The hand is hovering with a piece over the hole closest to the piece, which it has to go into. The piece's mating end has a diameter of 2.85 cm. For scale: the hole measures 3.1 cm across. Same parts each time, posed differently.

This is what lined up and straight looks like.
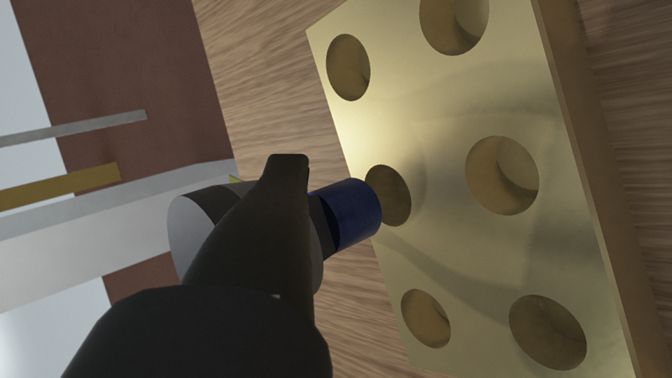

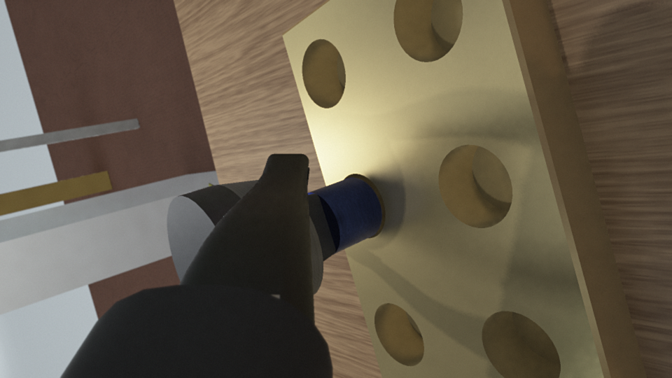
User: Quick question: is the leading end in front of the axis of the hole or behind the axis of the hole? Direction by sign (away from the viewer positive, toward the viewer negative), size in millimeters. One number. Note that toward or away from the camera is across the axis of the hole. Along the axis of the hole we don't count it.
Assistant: -2.3
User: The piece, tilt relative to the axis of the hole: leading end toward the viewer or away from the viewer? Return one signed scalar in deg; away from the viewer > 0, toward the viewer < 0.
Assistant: -1
